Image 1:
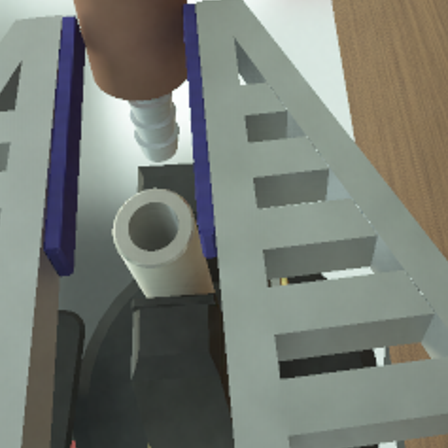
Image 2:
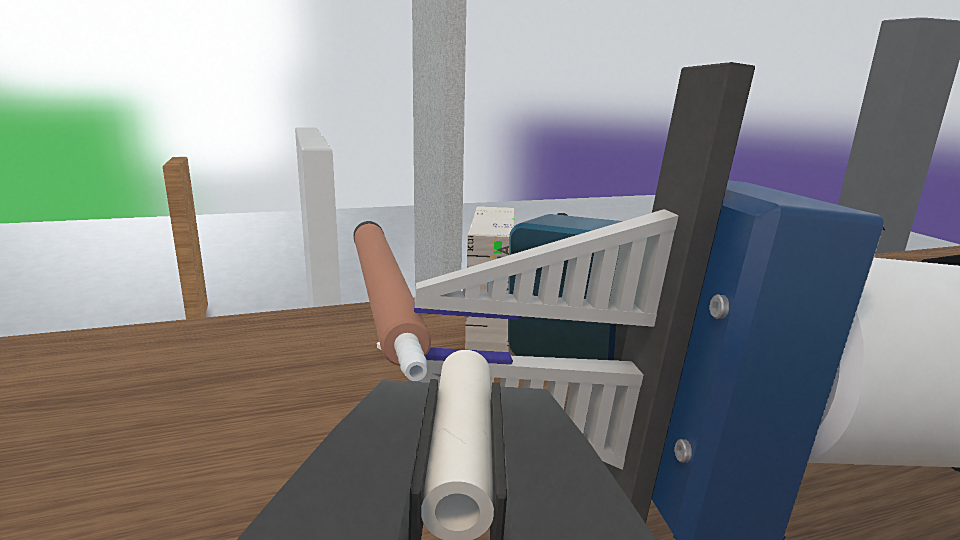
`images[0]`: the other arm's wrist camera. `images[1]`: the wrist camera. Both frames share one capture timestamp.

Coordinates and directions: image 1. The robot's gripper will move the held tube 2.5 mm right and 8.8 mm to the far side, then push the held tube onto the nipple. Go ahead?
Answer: Not yet. Tilt the held tube's tail end 3 deg left and 15 deg to the near side, pivoting on its leading end. Then make that move, and push it straight on.
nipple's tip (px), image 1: (160, 148)
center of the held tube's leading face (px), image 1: (153, 226)
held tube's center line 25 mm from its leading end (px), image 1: (179, 286)
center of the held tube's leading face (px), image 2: (465, 371)
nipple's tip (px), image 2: (416, 371)
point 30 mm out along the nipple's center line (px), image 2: (448, 464)
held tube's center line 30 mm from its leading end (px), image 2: (460, 466)
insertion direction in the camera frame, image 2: [-0.26, -0.29, 0.92]
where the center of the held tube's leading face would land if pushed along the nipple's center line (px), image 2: (462, 365)
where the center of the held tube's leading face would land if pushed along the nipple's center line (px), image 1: (150, 213)
